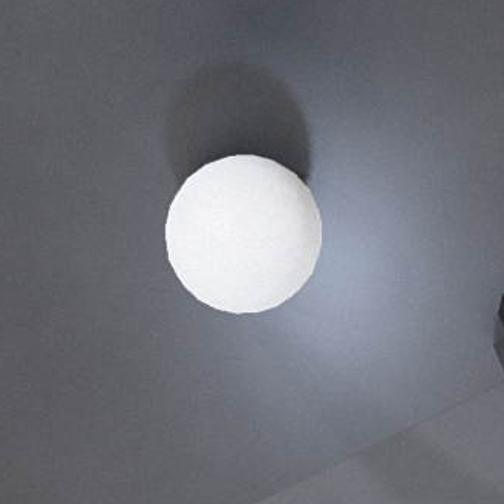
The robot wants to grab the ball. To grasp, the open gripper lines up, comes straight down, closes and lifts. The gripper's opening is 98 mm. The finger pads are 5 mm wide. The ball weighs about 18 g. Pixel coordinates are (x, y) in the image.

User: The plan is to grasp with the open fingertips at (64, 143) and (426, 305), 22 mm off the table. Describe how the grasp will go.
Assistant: It's held firmly, and lifts cleanly.
